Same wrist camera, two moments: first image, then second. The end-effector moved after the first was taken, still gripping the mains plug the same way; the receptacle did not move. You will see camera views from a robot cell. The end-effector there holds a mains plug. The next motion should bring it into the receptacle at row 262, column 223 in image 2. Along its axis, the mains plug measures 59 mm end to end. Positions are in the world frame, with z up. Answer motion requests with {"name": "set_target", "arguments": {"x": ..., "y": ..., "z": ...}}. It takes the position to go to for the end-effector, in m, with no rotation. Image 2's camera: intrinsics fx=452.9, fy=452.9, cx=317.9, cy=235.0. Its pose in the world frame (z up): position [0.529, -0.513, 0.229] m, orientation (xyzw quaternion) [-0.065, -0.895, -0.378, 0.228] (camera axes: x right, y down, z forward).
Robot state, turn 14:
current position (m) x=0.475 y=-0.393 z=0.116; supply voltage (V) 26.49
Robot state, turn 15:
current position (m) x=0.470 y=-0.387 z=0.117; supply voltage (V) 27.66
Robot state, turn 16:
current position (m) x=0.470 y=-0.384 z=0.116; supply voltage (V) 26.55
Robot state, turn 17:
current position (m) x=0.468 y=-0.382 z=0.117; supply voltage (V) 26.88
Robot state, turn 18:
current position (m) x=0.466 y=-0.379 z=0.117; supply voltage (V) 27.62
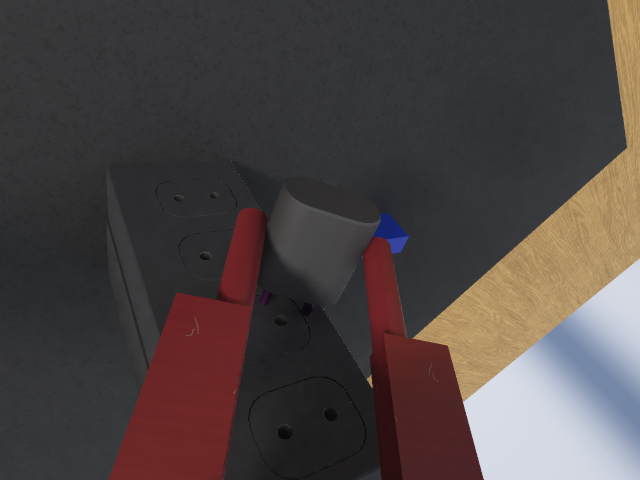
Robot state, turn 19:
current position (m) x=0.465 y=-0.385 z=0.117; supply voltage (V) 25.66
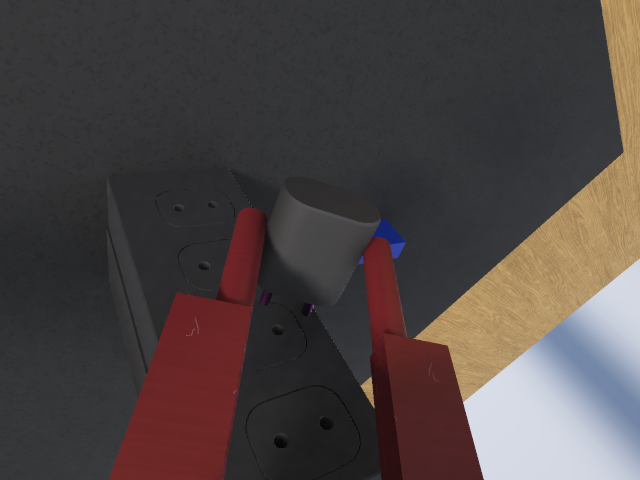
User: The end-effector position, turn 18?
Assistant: x=0.466 y=-0.379 z=0.117
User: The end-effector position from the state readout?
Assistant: x=0.465 y=-0.385 z=0.117
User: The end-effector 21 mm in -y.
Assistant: {"name": "set_target", "arguments": {"x": 0.465, "y": -0.406, "z": 0.117}}
